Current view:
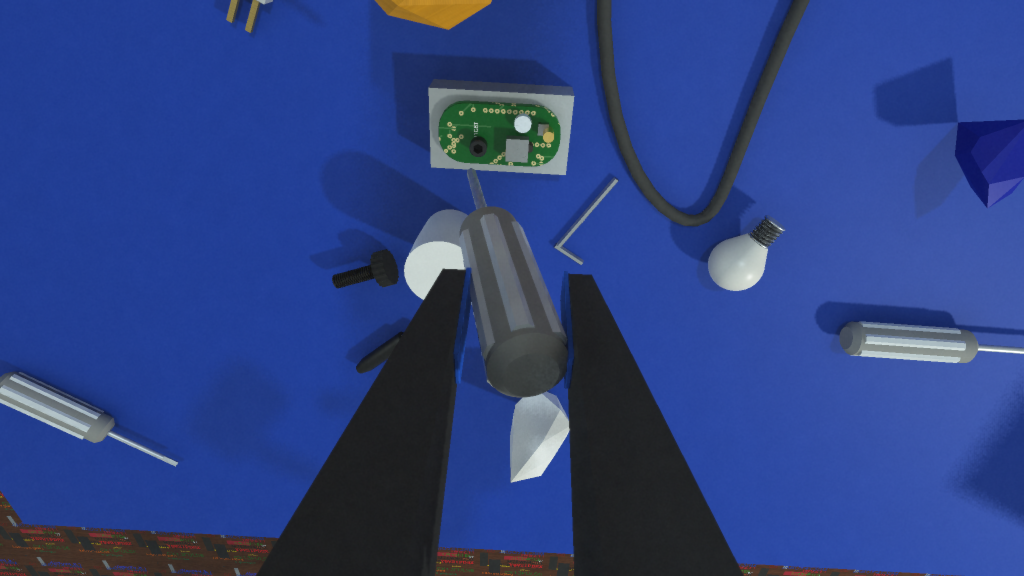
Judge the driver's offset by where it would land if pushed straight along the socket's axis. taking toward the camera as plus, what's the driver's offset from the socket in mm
+3.3 mm
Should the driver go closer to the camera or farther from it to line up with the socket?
Farther
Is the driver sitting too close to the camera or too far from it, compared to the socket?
Too close
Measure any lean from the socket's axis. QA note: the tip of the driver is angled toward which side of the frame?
Left
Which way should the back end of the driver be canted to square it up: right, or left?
It should be canted left.
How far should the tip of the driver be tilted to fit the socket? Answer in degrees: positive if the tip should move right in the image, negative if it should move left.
+11°
